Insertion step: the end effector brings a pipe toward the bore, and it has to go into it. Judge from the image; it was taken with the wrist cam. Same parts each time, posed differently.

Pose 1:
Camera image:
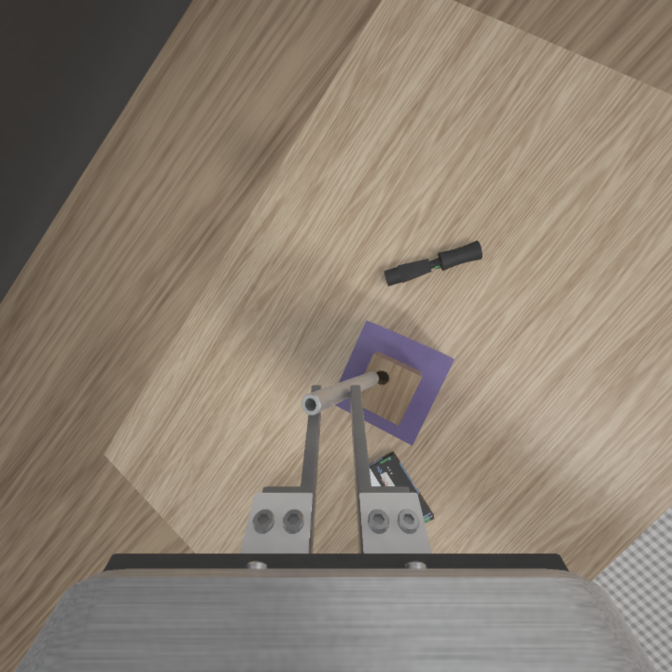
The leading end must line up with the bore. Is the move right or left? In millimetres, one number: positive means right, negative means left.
5.2
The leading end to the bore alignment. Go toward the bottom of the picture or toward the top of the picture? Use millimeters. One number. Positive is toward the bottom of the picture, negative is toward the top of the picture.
0.2
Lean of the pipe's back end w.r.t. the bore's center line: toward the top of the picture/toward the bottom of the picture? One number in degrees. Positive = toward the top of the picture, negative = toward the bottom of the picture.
0.5
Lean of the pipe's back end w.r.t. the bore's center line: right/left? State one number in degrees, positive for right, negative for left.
-10.8

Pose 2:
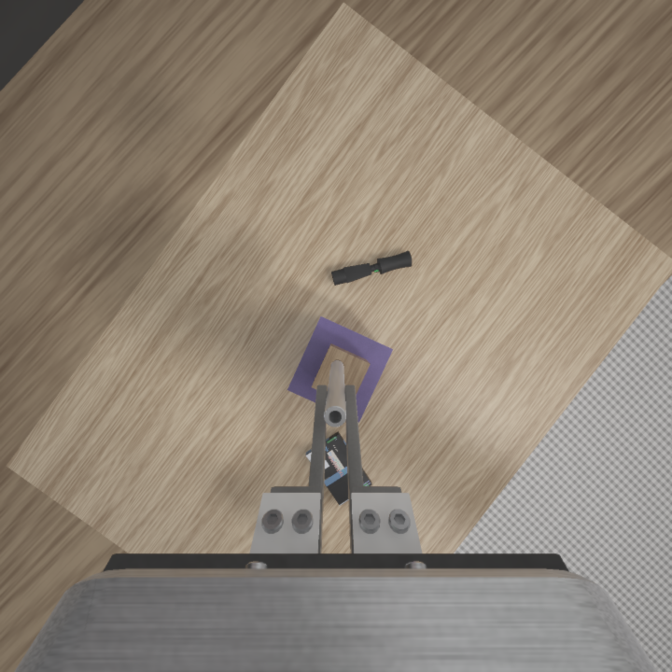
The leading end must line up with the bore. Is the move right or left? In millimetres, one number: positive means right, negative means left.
0.2
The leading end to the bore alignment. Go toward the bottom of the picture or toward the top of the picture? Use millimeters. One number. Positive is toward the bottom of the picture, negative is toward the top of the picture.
3.4
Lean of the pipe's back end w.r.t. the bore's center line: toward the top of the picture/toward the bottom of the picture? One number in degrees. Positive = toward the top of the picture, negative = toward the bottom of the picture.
-6.2
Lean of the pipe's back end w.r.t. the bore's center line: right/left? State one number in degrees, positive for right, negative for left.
-1.1

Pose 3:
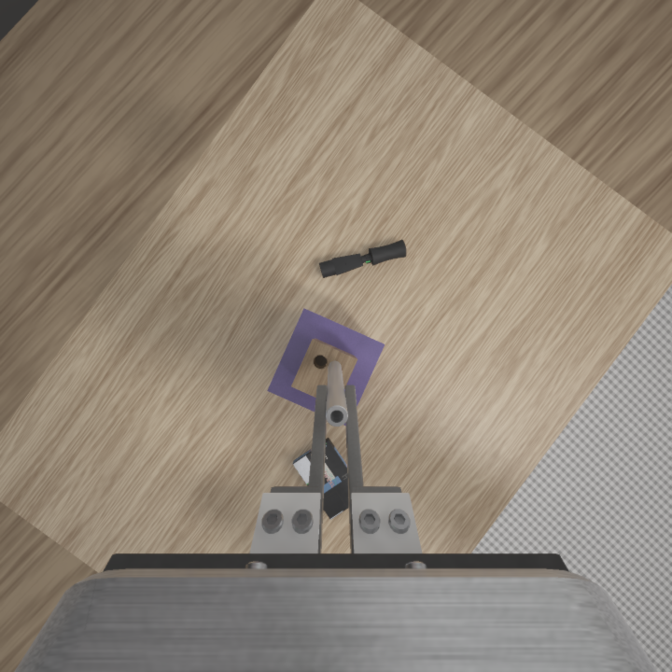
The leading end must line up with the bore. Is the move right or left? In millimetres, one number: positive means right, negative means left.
-9.3
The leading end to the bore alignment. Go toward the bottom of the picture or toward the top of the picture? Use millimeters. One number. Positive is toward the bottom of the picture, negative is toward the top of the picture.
-2.7
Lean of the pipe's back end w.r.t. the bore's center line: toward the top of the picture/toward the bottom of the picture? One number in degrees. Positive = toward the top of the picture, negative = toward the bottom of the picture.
-7.0
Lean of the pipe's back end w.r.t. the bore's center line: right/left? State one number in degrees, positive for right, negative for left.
0.8

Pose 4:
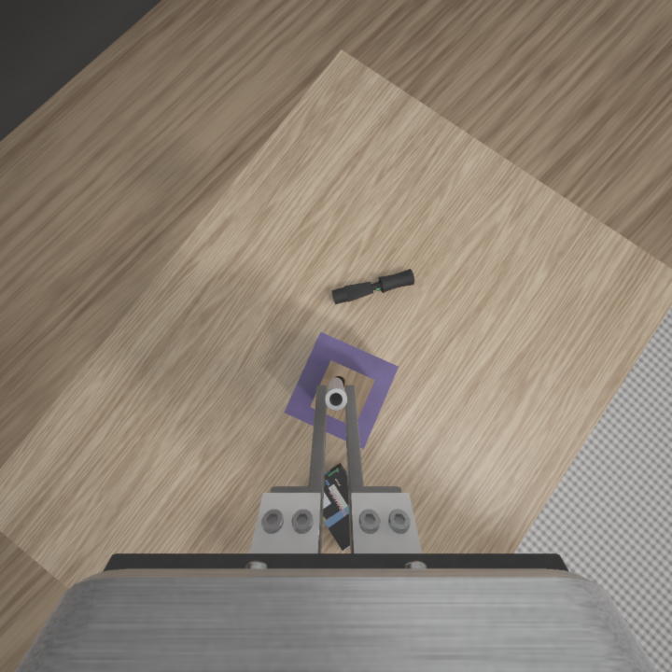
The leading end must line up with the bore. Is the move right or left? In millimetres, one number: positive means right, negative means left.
1.6
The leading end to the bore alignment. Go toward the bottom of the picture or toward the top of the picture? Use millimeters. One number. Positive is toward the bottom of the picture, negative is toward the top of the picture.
-0.1
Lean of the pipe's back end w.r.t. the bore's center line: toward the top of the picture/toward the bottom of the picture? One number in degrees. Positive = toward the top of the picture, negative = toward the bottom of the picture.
0.0
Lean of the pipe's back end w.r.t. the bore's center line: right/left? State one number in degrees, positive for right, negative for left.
0.0

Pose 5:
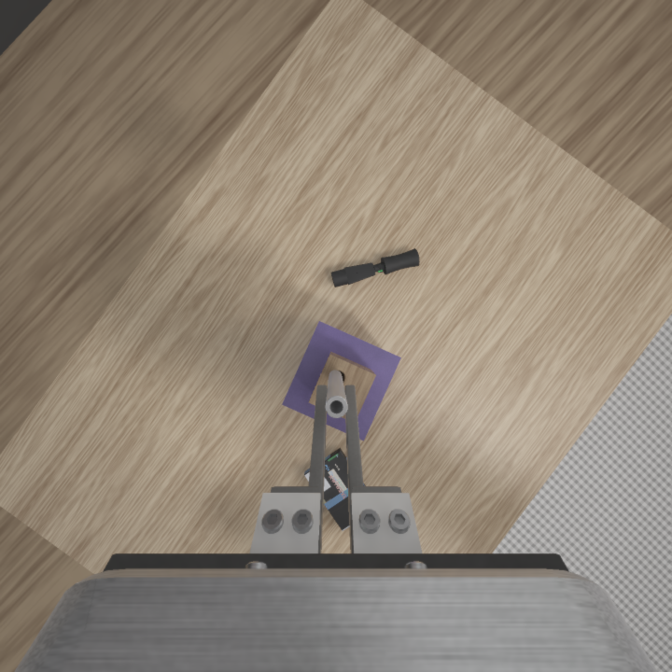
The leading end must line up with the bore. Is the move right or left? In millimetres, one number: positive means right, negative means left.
1.8
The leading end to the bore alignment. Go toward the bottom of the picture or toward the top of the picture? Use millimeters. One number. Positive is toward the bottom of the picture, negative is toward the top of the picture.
1.0
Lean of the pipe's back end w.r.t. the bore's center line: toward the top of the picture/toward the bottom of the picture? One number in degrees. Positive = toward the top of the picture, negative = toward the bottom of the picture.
0.3
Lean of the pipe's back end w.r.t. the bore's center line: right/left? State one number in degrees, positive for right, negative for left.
0.5
